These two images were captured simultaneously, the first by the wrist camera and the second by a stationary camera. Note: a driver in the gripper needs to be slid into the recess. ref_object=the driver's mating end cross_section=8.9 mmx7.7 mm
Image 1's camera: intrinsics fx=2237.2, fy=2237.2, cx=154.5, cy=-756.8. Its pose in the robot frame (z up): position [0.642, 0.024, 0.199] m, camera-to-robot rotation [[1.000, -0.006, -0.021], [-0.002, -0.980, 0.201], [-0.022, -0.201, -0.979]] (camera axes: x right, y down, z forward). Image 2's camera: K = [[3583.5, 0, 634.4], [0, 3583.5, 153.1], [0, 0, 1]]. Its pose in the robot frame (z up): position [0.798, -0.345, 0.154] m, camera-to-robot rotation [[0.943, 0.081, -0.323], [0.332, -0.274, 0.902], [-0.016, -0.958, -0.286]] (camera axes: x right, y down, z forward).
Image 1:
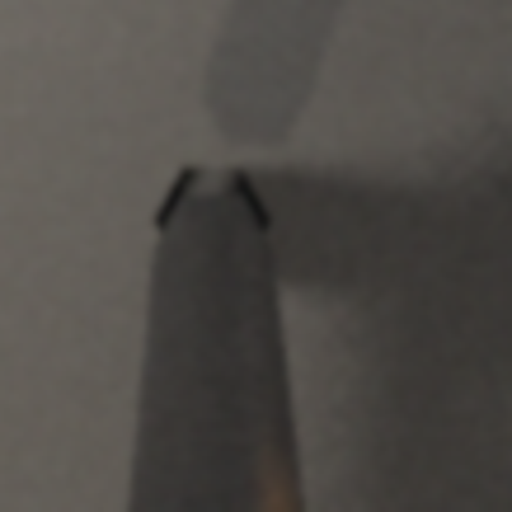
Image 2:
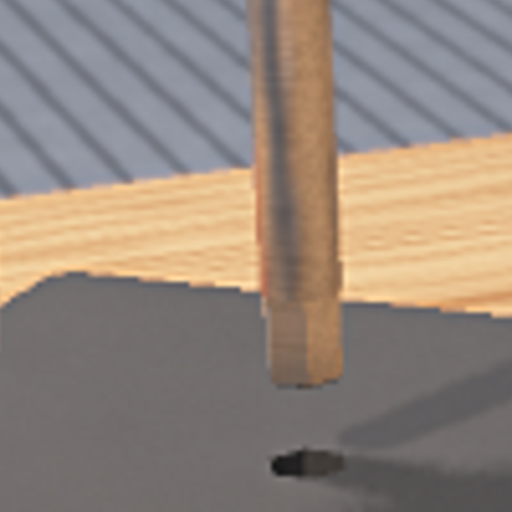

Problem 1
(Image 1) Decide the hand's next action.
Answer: It's lined up and straight, so slide it straight in.
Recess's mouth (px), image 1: [212, 220]
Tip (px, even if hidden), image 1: [212, 249]
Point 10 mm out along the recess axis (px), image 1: [213, 251]
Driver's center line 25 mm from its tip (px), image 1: [214, 345]
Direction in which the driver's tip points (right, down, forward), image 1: [0.02, 0.20, 0.98]
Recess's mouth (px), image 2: [308, 464]
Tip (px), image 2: [305, 377]
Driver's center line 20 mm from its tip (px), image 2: [297, 199]
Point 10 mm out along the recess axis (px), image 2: [304, 377]
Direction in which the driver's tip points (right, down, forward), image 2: [0.02, 0.96, 0.29]
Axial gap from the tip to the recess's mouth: 10.0 mm
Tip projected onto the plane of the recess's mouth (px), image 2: [309, 463]
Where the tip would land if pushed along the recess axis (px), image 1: [212, 219]
